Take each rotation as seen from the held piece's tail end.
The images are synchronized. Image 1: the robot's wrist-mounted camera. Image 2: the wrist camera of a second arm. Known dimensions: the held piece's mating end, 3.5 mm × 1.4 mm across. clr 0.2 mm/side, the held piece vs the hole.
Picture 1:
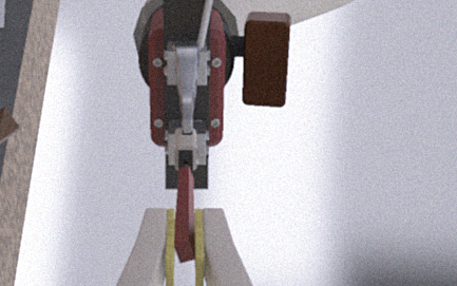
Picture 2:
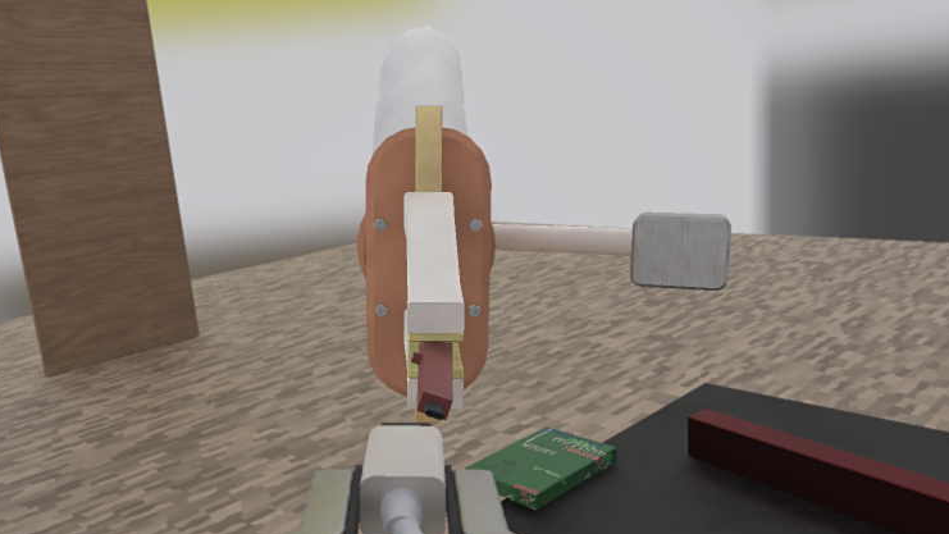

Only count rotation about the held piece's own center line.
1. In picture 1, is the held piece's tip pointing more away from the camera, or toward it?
Away
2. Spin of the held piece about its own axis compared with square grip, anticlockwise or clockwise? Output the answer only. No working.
Anticlockwise
